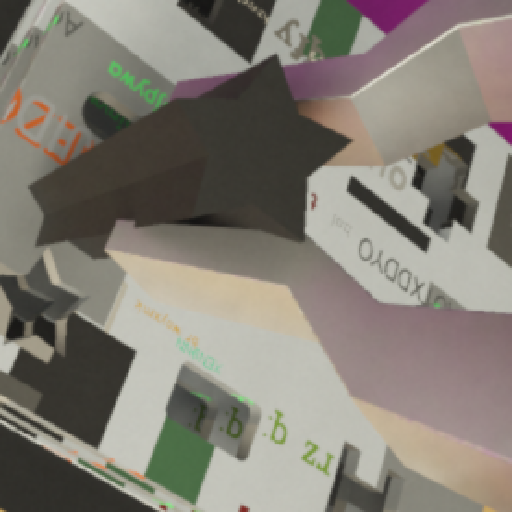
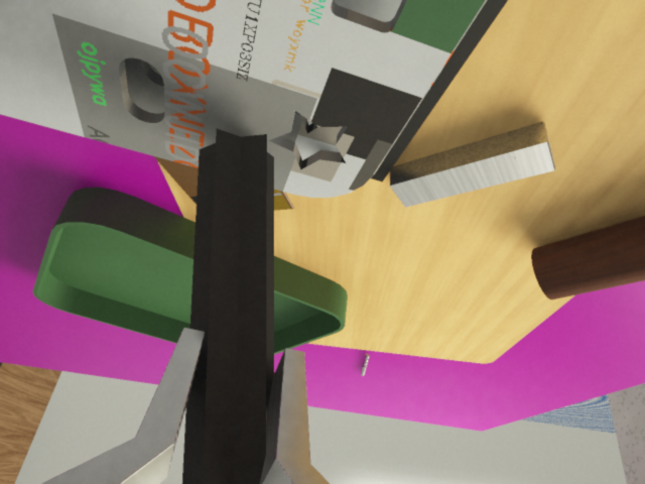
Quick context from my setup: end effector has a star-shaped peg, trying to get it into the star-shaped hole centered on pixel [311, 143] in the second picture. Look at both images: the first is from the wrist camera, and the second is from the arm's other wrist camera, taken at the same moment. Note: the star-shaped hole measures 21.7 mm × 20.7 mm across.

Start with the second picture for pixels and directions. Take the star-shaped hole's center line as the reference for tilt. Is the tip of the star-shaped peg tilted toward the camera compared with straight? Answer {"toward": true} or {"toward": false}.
{"toward": true}
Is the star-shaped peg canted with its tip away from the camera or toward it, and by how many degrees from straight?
Tip toward the camera, 13°
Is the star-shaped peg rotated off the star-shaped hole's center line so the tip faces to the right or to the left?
Left
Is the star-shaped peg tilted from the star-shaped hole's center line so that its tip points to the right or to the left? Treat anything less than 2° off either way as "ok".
Left
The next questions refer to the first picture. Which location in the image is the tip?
(71, 212)
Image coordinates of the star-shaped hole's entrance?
(40, 303)
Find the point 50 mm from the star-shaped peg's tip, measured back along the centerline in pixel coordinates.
(162, 182)
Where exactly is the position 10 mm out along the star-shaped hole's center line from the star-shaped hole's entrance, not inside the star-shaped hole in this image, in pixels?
(66, 300)
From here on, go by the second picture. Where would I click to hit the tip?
(238, 147)
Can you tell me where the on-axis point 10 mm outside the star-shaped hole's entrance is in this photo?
(306, 173)
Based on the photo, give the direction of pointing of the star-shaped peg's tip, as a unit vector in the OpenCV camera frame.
[-0.03, -0.96, 0.28]
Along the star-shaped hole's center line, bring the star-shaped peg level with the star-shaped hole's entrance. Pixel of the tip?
(242, 134)
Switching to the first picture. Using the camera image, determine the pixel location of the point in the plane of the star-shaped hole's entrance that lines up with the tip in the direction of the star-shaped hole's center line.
(60, 215)
